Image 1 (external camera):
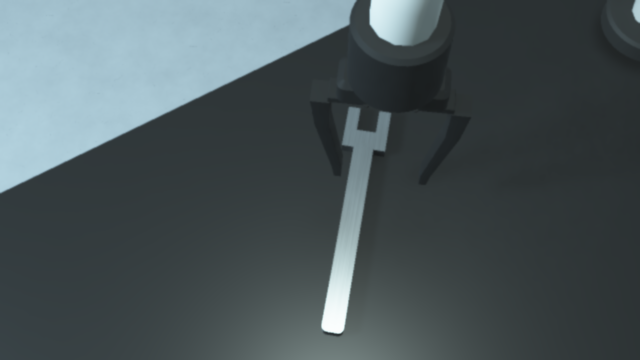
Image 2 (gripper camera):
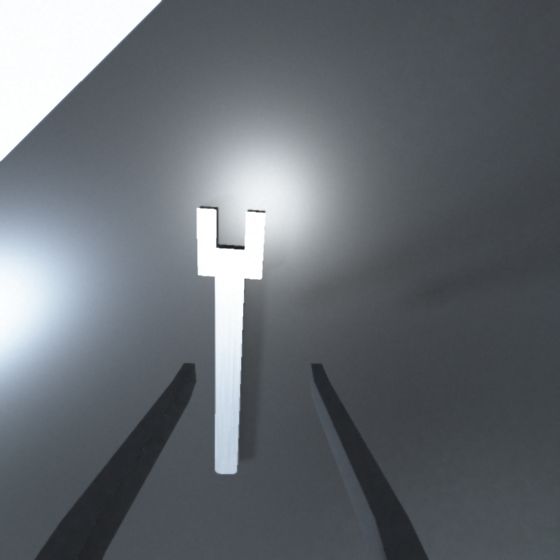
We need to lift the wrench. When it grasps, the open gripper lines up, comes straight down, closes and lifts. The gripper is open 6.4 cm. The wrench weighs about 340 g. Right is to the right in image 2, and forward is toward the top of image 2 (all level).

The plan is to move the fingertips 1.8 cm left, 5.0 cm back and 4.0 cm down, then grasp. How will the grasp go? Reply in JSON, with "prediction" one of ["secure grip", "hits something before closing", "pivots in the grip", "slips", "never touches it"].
{"prediction": "secure grip"}

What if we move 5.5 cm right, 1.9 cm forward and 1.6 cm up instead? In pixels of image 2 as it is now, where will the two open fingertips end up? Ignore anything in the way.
(297, 359) and (426, 360)

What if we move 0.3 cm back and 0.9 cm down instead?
(199, 367) and (308, 367)
